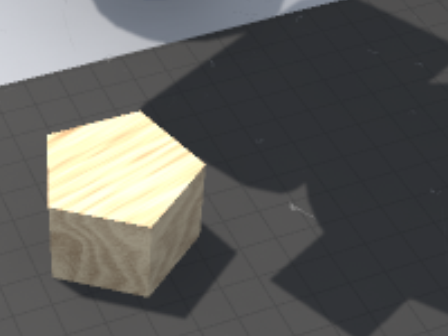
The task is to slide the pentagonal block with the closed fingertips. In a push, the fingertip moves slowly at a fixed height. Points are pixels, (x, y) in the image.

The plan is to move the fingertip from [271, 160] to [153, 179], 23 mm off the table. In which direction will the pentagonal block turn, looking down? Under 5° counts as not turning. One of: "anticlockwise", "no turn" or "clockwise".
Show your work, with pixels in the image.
In the image, it goes mostly left.
The center of mass is at [118, 204]. Projected to the push's height, it's at [118, 187].
The push's line passes through the center of mass.
Pushing left, through the center of mass, slides it with almost no turn.
Answer: no turn
